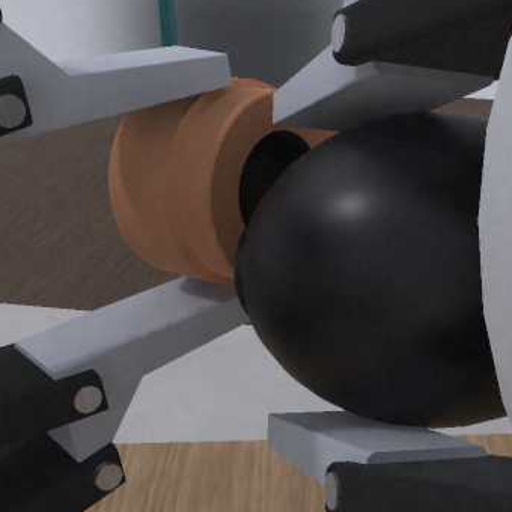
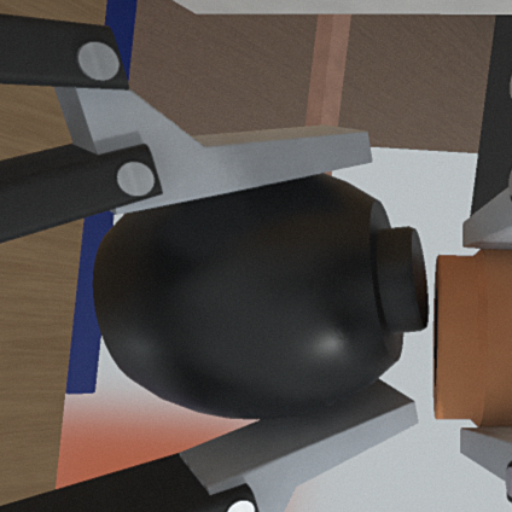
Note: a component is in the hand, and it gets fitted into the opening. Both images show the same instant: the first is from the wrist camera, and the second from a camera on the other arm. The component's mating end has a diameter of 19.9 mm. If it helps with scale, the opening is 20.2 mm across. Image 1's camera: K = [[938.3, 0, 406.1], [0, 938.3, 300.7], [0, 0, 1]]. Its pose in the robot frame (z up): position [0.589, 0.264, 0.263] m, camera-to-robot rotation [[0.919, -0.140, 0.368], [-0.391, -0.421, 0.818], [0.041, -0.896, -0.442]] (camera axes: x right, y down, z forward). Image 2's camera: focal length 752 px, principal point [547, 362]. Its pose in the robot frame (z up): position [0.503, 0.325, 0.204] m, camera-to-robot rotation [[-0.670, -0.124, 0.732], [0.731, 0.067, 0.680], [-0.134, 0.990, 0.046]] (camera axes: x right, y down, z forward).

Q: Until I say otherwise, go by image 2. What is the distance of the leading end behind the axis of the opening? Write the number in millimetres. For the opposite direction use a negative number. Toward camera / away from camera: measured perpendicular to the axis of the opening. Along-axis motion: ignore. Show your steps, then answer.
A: Image 2: leading end at [420, 278], opening at [435, 337]
Image 1: leading end at [269, 270], opening at [280, 189]
Let g be the gap along the axis, d the offset away from image 2's camera, and s the offset downward in image 2
s ≈ -11.4 mm
In image 2 it looks 2.9 mm out along the axis: 1.0 g + 0.04 d = 2.9
In image 1 it looks 0.0 mm out along the axis: 0.75 g + 0.62 d - 0.24 s = 0.0
Solving: g = 3.2 mm, d = -8.3 mm
=> -8.3
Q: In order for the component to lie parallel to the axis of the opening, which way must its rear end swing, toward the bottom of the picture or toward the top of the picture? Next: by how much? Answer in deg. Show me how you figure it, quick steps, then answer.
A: Leading end at [420, 278]
50 mm back along its center line: [155, 303]
If it were straight, that would be at [135, 269]
The difference has a component of 32.6 px toward the bottom of the picture
At about 5.49 px/mm, that's 32.6 / 5.49 = 5.9 mm
Its rear end leans asin(5.9 / 50) = 7° that way, so its leading end points toward the top of the picture
=> 7° up
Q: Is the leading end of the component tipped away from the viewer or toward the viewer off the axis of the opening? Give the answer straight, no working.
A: toward
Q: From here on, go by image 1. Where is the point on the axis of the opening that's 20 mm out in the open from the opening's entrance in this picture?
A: [374, 204]
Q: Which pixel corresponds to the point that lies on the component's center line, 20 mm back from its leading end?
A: [372, 270]
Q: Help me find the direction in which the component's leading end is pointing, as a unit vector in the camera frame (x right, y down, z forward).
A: [-0.88, -0.02, 0.47]
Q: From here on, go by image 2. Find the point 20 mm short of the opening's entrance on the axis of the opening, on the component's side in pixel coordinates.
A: [333, 335]
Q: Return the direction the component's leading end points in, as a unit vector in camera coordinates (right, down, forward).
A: [1.00, -0.10, 0.02]
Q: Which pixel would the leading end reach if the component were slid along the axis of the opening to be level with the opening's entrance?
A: [438, 279]
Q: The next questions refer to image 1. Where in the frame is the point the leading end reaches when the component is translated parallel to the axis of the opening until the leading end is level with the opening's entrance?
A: [255, 267]
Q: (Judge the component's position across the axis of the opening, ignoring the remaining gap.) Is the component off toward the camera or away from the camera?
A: toward the camera
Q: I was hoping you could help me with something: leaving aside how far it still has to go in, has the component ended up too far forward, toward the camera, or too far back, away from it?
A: forward
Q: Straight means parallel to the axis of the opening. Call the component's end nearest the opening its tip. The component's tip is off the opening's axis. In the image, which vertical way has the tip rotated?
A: Down
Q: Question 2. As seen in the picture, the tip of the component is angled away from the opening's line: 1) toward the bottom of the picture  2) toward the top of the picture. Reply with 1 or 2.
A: 1
